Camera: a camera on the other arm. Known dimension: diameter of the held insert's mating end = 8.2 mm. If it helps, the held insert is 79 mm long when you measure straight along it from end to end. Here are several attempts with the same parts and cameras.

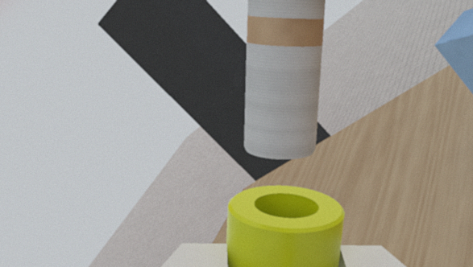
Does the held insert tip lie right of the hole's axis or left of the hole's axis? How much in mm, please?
1.3 mm left
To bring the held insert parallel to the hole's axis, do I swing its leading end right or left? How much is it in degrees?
1° left
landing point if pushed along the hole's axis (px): (274, 219)

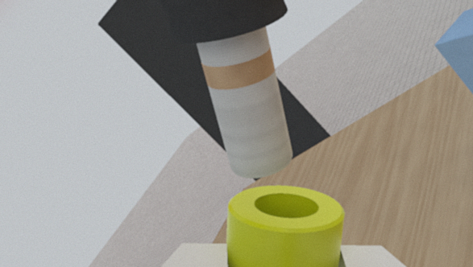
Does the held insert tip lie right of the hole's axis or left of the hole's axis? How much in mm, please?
3.5 mm left
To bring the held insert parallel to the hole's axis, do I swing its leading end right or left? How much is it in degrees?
15° left
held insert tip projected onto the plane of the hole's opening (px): (260, 196)

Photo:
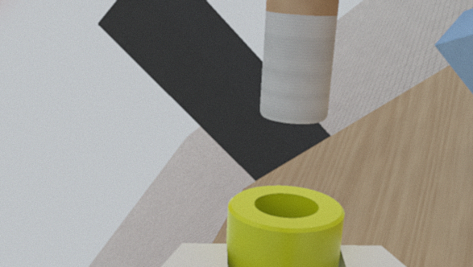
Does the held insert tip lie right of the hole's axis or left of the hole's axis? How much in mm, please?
0.0 mm
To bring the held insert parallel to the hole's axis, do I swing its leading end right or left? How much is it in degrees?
0°
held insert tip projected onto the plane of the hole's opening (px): (286, 205)
